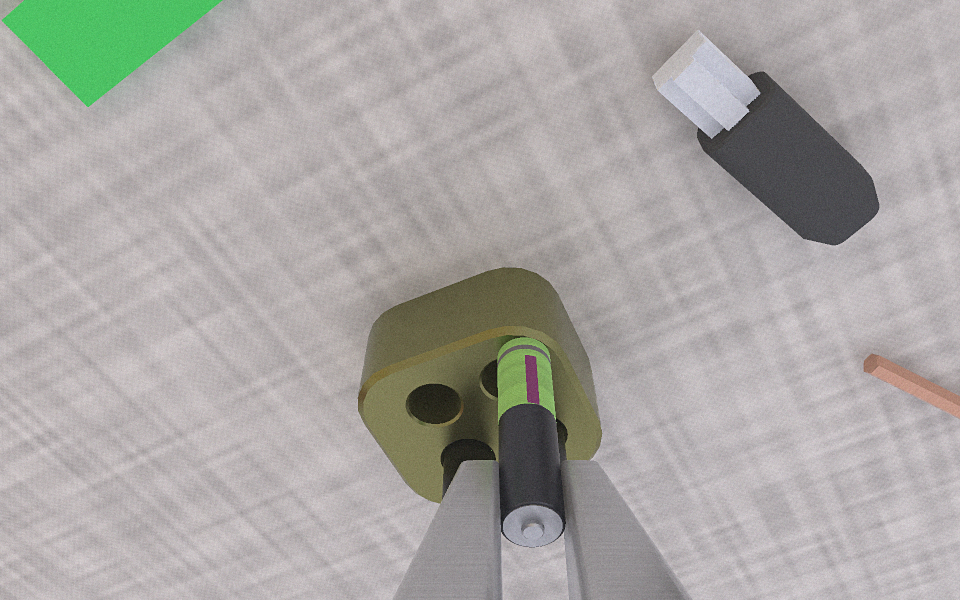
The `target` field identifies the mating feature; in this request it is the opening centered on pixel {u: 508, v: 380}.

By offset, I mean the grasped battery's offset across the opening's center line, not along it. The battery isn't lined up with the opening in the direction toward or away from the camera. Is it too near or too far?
Too near
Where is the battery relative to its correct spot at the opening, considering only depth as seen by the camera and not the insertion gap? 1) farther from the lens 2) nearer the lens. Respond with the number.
2
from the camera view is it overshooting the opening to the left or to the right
to the right
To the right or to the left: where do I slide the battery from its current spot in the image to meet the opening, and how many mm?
To the left, 3.3 mm
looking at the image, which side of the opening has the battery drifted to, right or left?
right
